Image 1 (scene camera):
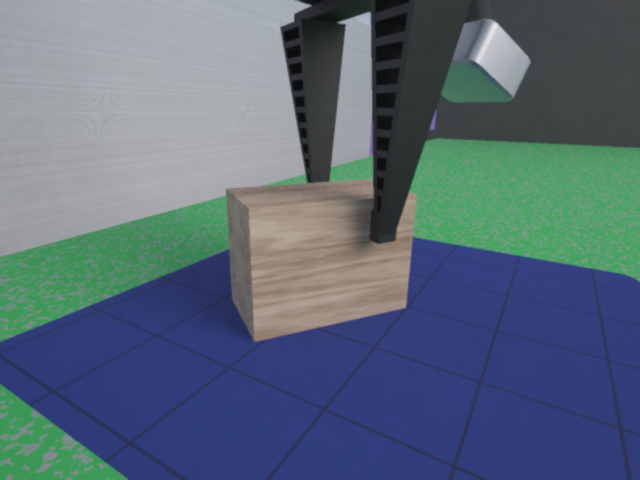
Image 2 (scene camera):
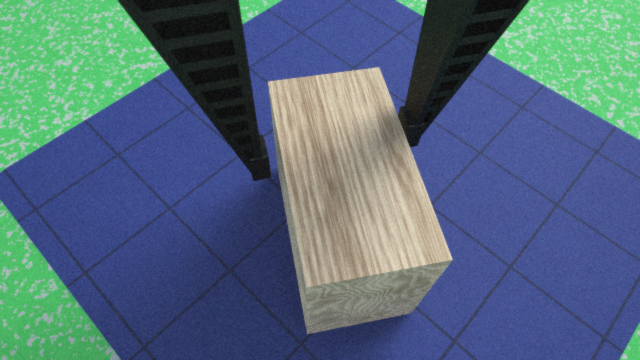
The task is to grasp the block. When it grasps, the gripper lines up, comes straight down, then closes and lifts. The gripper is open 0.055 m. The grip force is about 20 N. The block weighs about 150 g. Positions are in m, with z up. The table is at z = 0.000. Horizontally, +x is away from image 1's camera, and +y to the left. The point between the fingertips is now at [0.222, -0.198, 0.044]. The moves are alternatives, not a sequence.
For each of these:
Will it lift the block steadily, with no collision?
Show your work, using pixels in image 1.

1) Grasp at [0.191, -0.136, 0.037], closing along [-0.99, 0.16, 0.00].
Open fingertips: [189, 277] and [238, 236]
Their height above the table: 0.037 m
Way in: a finger hits the block at [245, 189].
Answer: No.

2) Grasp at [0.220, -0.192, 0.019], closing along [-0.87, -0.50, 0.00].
Open fingertips: [310, 253] and [363, 287]
Their height above the table: 0.019 m
Way in: clear.
The fingers overlap it by 0.044 m from their tips.
Width at the pads: 0.046 m
Once gripped, the pads press on it about 5° from head-on.
Weight: about 150 g
Center of mass: [318, 250], 0.010 m horizontally from the middle of where it's gripped
The pads can hold that.
Answer: Yes.

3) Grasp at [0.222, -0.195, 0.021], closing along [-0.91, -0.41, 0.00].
Open fingertips: [320, 247] and [365, 282]
Their height above the table: 0.021 m
Way in: clear.
The fingers overlap it by 0.042 m from their tips.
Width at the pads: 0.045 m
Once gripped, the pads press on it head-on.
Weight: about 150 g
Center of mass: [318, 250], 0.014 m horizontally from the middle of where it's gripped
The pads can hold that.
Answer: Yes.
